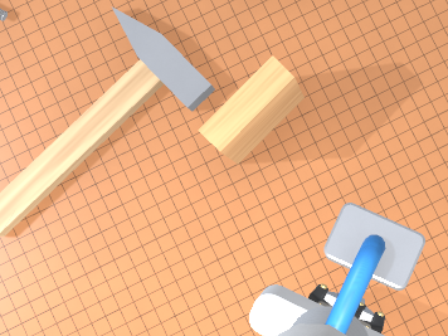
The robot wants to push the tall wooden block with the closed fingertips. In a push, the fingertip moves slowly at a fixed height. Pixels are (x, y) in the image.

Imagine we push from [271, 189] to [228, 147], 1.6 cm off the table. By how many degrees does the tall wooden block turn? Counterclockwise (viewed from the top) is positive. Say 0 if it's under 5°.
-41
